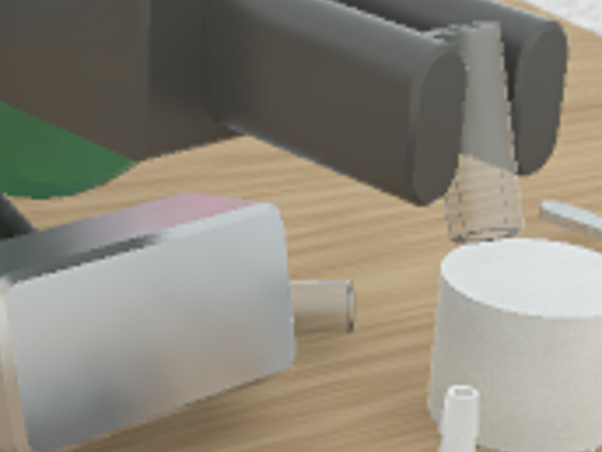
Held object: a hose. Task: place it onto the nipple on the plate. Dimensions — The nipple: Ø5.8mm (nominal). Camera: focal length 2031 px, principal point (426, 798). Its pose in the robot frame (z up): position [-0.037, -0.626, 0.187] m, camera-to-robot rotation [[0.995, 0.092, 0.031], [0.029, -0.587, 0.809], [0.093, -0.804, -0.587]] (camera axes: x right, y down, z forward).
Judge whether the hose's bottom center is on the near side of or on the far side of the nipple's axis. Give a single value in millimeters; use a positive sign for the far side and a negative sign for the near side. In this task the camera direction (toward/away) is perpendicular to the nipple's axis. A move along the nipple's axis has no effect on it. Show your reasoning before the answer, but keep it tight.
Bottom at (486, 235), nipple at (463, 392)
Gap along the axis ≈ 24.0 mm
Pushed straight on, it lands at (468, 396)
Its miss has a component of 3.9 px to the near side
Scale that way ≈ 2.95 px/mm
Offset = 3.9 / 2.95 = 1.3 mm
Final answer: -1.3

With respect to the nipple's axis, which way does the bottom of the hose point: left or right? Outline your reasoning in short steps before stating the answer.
Bottom at (486, 235)
20 mm back along its center line: (467, 82)
If it were straight, that would be at (503, 88)
The difference has a component of 36.4 px left
At about 7.57 px/mm, that's 36.4 / 7.57 = 4.8 mm
Its upper end leans asin(4.8 / 20) = 14° that way, so its bottom points right
Final answer: Right

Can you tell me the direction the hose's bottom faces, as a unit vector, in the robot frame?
[0.23, -0.18, -0.95]

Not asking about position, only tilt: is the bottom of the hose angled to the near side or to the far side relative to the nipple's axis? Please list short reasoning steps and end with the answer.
If it were straight, the hose would be seen about 70° from end-on
It's seen about 80° from end-on
Its upper end leans 80 - 70 = 10° to the far side, so its bottom points to the near side
Final answer: Near side

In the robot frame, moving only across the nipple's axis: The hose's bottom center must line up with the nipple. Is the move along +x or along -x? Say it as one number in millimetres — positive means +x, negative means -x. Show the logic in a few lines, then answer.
Move right ≈ -0.7 mm, along [1.00, -0.03, 0.00]
Move to the far side ≈ 1.3 mm, along [0.03, 1.00, 0.00]
x: -0.7 × 1.0 + 1.3 × 0.03 = -0.7 mm
Final answer: -0.7

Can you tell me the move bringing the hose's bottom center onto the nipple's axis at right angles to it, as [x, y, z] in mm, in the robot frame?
[-0.7, 1.3, 0.0]
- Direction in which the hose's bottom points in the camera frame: [0.14, 0.90, 0.42]
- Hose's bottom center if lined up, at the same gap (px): (481, 231)
